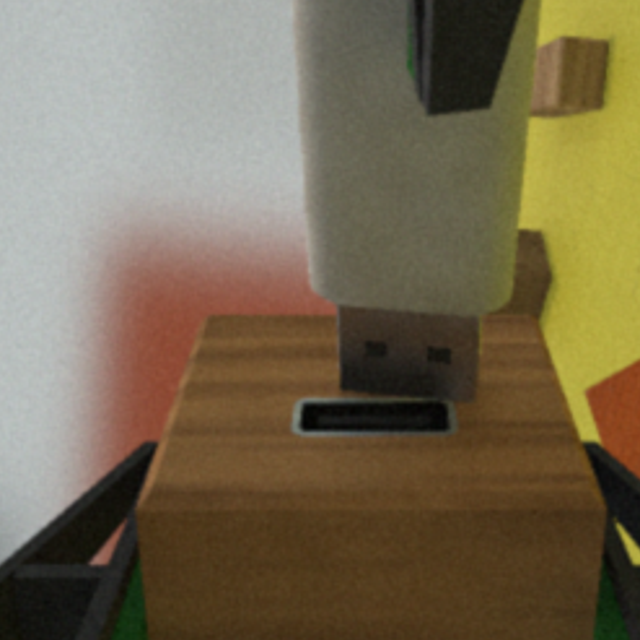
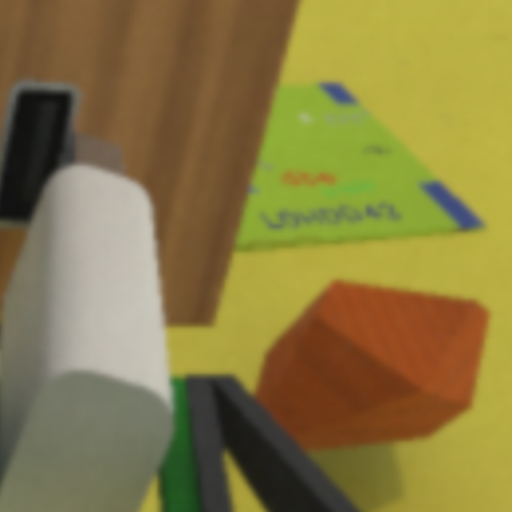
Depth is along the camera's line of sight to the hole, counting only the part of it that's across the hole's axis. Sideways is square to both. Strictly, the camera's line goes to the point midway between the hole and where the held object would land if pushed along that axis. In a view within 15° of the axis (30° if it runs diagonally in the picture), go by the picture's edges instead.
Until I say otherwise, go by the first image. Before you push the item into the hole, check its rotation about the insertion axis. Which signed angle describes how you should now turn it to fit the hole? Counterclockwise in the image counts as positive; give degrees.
+8°
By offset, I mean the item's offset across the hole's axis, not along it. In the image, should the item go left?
Yes
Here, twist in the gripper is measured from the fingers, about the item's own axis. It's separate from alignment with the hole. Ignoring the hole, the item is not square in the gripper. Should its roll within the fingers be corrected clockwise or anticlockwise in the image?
Anticlockwise
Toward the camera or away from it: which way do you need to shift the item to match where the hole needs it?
Toward
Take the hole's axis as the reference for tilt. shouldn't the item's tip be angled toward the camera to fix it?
yes
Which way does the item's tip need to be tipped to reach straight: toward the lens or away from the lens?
Toward the lens, by 18°.
